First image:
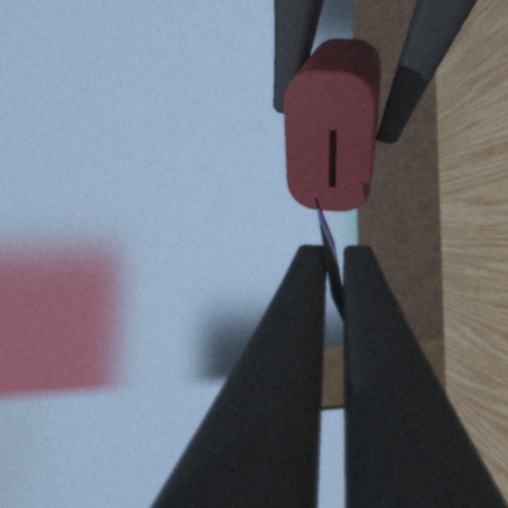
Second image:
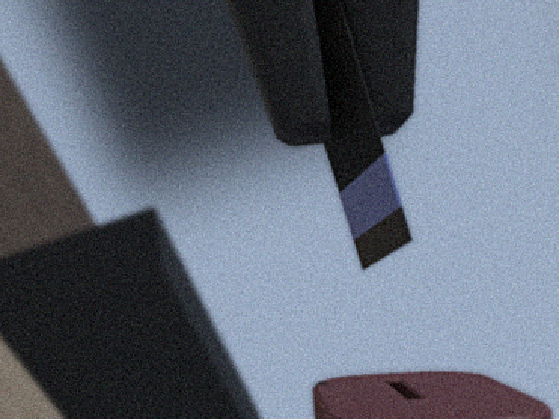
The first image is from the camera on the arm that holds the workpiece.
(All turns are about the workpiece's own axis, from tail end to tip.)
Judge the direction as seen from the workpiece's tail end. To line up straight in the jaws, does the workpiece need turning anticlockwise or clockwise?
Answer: Clockwise
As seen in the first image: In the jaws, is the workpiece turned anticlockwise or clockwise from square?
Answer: Anticlockwise
